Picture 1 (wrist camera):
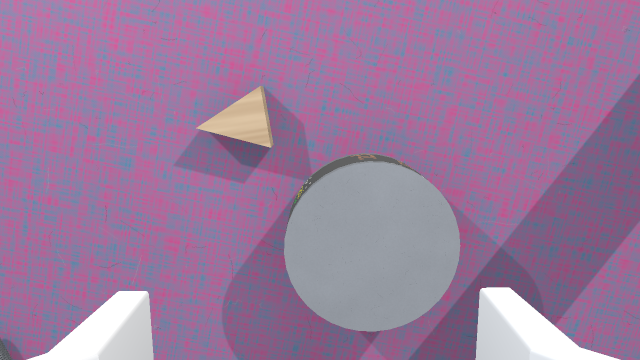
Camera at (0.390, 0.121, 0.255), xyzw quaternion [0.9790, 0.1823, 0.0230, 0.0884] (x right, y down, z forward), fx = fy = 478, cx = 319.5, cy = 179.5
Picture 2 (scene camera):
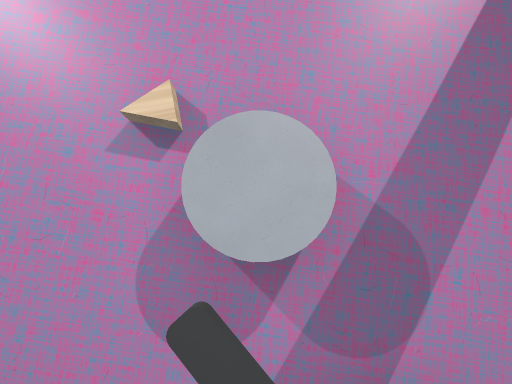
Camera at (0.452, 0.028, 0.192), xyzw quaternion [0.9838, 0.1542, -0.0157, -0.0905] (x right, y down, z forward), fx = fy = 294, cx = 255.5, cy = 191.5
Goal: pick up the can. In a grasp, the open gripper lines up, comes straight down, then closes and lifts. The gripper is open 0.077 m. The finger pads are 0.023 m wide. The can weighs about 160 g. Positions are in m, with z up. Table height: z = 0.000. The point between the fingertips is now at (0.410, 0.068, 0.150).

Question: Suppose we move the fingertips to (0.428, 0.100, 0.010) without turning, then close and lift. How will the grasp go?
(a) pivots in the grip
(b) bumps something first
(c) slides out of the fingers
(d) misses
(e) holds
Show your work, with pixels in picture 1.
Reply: Open fingertips: (294, 157) and (442, 157)
Their height above the table: 0.010 m
Way in: clear.
The fingers overlap it by 0.025 m from their tips.
They meet a corner or a slope.
That's too steep for friction to hold.
Answer: c
